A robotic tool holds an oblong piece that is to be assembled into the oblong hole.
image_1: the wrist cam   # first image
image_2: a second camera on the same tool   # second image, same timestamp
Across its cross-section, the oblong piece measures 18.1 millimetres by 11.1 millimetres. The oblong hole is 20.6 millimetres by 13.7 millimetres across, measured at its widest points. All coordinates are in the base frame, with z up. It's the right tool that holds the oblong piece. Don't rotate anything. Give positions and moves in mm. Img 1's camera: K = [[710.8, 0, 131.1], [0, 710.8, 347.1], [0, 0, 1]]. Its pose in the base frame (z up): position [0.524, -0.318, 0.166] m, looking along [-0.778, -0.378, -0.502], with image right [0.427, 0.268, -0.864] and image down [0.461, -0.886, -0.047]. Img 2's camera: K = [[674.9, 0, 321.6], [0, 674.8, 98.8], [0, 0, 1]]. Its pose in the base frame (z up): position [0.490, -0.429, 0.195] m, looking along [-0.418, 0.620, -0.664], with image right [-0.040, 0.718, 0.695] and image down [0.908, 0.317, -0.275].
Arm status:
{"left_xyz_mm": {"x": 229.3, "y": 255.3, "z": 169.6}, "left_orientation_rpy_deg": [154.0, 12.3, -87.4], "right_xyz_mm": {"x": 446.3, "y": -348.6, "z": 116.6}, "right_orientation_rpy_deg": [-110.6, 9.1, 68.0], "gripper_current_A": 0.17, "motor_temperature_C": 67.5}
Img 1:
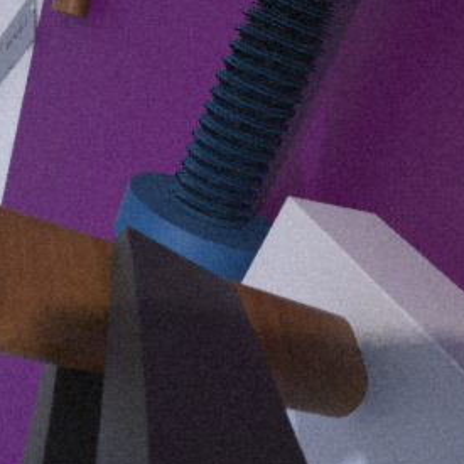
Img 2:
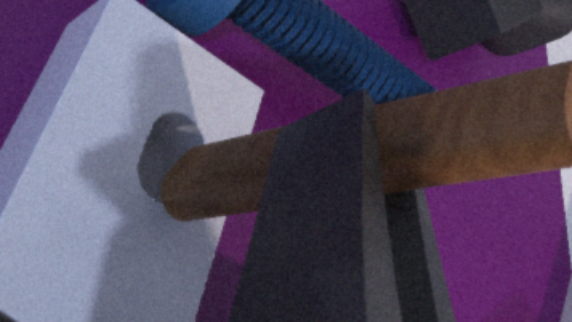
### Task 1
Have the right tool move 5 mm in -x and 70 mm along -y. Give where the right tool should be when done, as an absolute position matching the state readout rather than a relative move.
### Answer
{"x": 441.3, "y": -418.6, "z": 116.6}

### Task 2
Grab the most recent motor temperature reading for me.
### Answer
67.5 C

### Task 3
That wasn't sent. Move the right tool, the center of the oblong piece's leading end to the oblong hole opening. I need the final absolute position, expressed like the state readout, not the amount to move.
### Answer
{"x": 440.4, "y": -351.2, "z": 112.3}
